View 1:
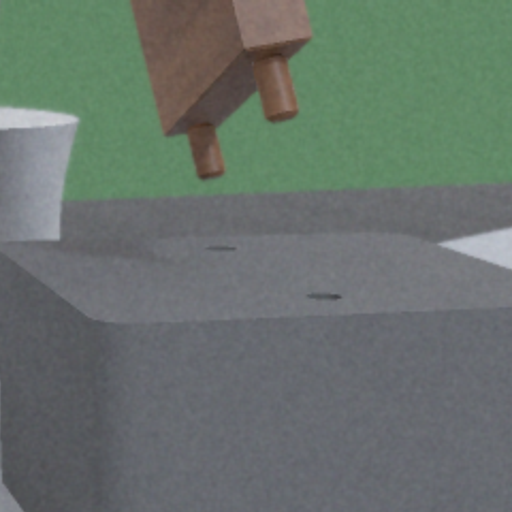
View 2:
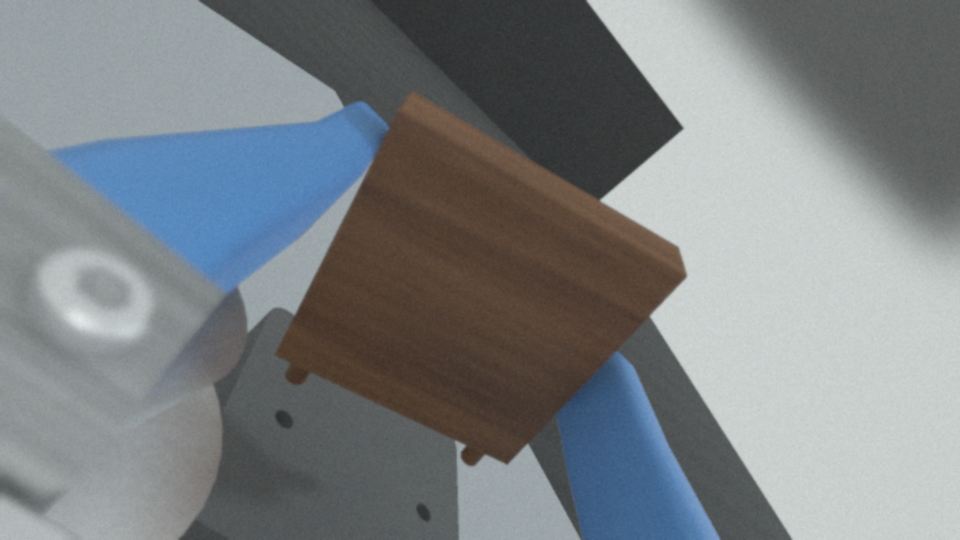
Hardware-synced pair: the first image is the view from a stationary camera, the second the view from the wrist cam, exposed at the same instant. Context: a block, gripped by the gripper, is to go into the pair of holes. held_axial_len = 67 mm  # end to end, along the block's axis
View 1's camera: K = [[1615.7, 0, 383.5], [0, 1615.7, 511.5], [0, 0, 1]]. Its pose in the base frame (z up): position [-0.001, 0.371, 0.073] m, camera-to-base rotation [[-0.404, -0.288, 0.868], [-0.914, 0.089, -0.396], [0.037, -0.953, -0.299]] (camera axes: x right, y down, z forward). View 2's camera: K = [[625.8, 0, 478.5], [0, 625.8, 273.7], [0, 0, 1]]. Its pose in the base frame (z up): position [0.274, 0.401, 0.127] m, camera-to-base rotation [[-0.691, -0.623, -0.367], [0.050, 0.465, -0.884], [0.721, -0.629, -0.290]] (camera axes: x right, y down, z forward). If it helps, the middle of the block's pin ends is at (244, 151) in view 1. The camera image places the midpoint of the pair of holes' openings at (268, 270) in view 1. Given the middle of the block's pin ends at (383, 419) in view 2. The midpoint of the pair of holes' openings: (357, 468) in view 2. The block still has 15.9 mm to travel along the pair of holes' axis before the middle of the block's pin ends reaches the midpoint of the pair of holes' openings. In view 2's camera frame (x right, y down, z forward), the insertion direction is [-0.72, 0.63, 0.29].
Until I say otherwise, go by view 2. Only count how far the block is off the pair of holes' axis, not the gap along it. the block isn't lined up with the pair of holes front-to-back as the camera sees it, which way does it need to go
back, away from the camera
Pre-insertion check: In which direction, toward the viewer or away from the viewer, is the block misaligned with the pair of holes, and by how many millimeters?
Toward the viewer, 4.3 mm
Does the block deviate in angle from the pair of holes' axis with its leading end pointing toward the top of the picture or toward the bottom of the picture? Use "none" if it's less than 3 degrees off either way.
Down
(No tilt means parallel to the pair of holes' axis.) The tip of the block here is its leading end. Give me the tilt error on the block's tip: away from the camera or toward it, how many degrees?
Away from the camera, 17°
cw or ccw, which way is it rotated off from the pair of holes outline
cw
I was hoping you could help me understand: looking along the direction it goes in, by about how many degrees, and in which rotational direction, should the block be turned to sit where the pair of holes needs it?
4° counterclockwise
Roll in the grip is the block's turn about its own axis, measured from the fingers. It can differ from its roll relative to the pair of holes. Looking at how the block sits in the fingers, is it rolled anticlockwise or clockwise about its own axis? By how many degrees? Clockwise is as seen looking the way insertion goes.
2 degrees anticlockwise
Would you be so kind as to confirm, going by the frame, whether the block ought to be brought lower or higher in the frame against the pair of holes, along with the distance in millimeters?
Lower, 4.7 mm
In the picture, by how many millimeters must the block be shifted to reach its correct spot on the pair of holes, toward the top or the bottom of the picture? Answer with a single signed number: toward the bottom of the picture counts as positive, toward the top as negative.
+4.7 mm
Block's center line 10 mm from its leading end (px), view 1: (227, 80)
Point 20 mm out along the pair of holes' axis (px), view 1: (270, 124)
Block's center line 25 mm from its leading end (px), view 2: (435, 346)
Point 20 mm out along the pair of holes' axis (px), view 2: (417, 419)
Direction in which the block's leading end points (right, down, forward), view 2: [-0.49, 0.70, 0.53]
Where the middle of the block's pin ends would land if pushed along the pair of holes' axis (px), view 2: (336, 459)
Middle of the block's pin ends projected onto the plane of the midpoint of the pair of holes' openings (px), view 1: (243, 264)
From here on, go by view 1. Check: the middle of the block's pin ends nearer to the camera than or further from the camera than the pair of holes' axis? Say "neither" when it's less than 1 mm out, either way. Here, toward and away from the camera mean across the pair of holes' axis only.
Further
